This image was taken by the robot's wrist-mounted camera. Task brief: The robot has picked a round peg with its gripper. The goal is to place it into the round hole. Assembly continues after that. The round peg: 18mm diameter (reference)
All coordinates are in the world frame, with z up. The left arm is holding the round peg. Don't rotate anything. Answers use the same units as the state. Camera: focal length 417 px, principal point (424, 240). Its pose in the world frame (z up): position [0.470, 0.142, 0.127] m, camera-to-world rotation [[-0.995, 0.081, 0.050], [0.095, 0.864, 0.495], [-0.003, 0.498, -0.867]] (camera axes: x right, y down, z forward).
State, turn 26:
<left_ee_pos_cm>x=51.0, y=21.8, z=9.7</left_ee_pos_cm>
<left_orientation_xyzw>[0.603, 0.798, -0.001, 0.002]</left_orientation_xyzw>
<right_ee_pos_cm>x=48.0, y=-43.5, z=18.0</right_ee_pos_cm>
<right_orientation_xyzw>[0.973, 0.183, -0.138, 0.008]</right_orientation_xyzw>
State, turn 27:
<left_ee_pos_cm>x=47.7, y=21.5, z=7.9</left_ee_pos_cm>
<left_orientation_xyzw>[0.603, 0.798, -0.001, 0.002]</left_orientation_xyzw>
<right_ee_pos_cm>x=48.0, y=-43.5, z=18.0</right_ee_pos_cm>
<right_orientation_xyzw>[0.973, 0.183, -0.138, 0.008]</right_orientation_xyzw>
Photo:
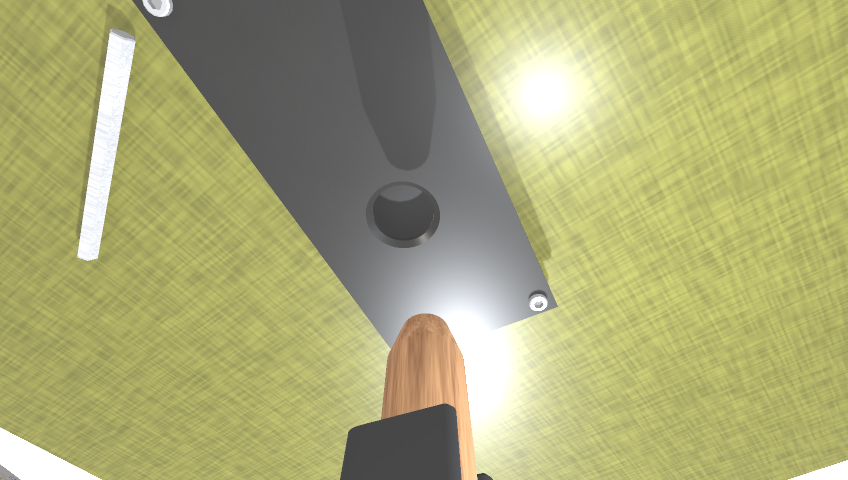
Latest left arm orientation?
[0.603, 0.798, -0.001, 0.002]
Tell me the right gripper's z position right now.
18.0
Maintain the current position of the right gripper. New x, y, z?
x=48.0, y=-43.5, z=18.0
